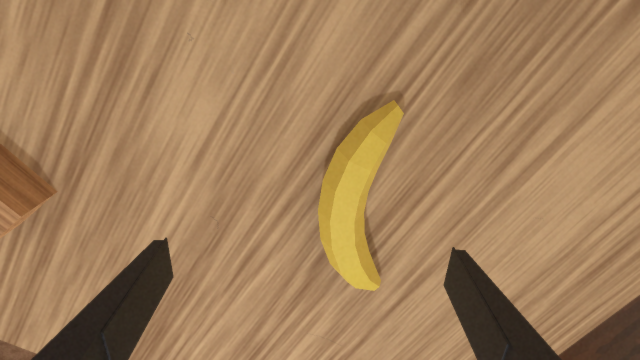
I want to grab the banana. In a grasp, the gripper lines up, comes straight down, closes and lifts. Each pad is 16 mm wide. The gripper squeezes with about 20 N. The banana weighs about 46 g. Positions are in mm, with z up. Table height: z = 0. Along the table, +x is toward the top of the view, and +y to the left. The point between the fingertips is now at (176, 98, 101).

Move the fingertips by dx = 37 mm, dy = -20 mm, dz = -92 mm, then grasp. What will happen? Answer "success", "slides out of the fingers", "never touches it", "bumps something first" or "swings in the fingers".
never touches it

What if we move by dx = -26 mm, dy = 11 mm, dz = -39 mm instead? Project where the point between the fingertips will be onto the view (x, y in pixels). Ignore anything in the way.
(288, 253)

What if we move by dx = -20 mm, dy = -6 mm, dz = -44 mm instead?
(325, 237)
